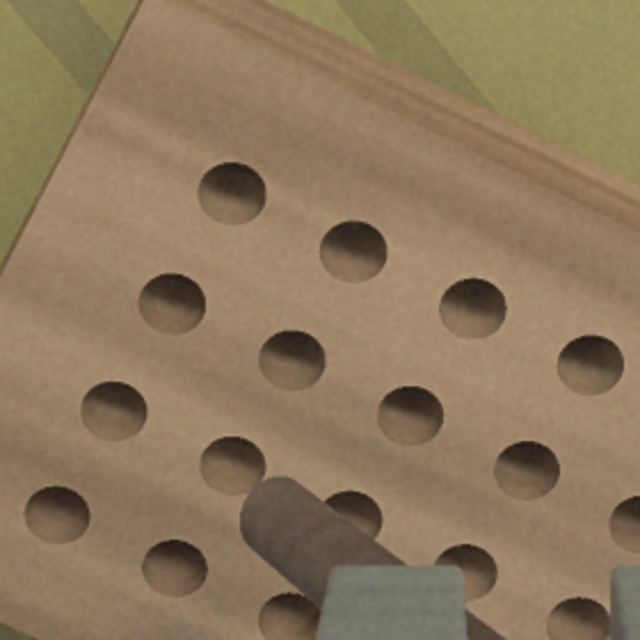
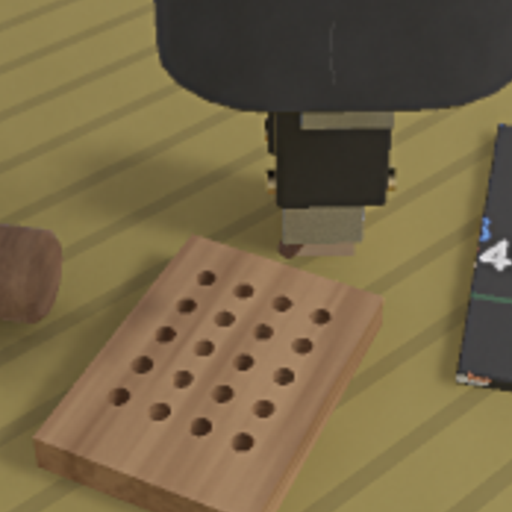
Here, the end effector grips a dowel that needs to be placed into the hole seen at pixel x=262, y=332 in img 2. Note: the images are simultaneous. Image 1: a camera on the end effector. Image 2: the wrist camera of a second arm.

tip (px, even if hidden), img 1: (270, 511)
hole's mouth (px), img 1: (292, 360)
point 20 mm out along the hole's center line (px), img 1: (275, 523)
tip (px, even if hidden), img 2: (287, 249)
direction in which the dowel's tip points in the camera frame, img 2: [-0.31, 0.41, 0.86]
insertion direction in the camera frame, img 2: [-0.05, 0.80, 0.60]
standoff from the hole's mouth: 26.8 mm
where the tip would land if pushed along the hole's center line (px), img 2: (286, 332)
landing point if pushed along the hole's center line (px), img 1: (293, 294)
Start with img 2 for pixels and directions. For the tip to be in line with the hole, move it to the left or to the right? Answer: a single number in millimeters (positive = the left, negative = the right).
5.6
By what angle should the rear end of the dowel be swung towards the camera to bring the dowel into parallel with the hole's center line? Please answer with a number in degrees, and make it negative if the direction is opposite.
-28
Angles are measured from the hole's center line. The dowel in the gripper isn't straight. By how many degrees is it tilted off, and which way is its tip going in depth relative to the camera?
28°, tip away from the camera
